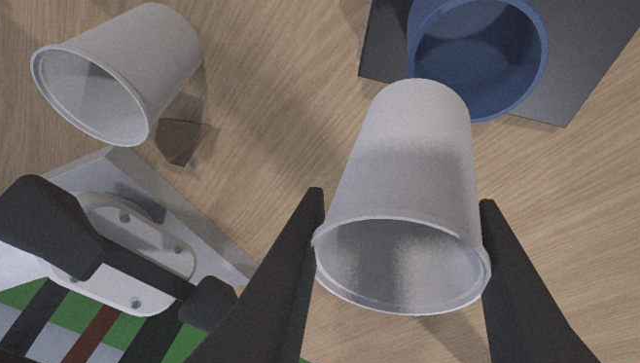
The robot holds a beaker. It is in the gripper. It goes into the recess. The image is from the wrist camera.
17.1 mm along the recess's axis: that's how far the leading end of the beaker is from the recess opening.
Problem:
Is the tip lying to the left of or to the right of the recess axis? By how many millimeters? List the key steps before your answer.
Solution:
Tip at (418, 125), recess at (476, 66)
Gap along the axis ≈ 17.1 mm
Pushed straight in, it lands at (417, 94)
Its miss has a component of 61.1 px to the left
Scale that way ≈ 2.95 px/mm
Offset = 61.1 / 2.95 = 20.7 mm
Answer: 20.7 mm left

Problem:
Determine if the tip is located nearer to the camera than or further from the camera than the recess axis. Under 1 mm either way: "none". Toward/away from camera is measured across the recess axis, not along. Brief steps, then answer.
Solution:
Tip at (418, 125), recess at (476, 66)
Gap along the axis ≈ 17.1 mm
Pushed straight in, it lands at (417, 94)
Its miss has a component of 18.5 px further from the camera
Scale that way ≈ 2.63 px/mm
Offset = 18.5 / 2.63 = 7.0 mm
Answer: further

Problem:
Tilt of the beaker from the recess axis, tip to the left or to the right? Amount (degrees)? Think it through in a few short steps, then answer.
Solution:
Tip at (418, 125)
50 mm back along its center line: (400, 250)
If it were straight, that would be at (421, 249)
The difference has a component of 20.3 px to the left
At about 3.92 px/mm, that's 20.3 / 3.92 = 5.2 mm
Its back end leans asin(5.2 / 50) = 6° that way, so its tip points to the right
Answer: 6° right
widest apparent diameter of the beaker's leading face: 103 px
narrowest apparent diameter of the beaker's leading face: 84 px
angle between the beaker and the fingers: 11°
